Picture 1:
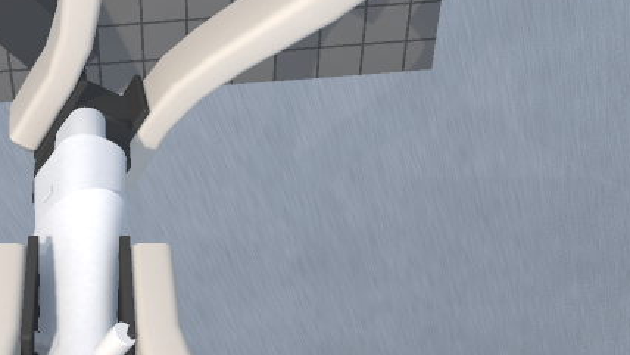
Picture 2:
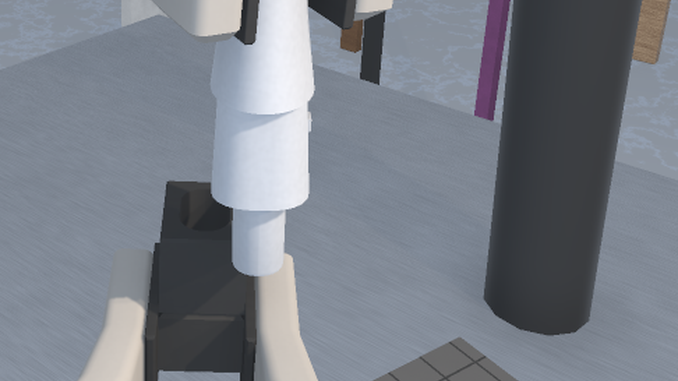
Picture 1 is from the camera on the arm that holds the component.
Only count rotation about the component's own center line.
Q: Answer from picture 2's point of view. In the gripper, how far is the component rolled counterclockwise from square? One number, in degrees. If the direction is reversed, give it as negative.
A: -30
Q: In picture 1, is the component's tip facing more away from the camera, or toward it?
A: away
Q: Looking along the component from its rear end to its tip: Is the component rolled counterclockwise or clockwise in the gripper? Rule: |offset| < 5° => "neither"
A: clockwise
